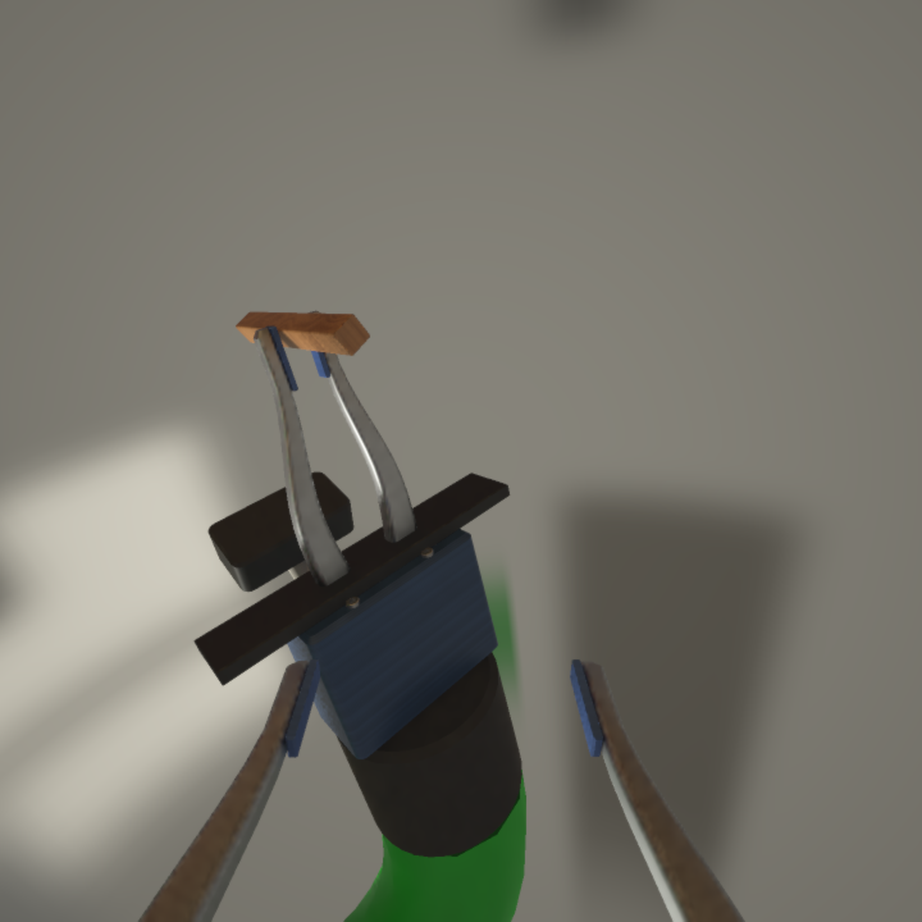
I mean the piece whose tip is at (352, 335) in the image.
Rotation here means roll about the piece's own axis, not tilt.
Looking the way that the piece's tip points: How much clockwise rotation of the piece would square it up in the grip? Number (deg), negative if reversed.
-24.6
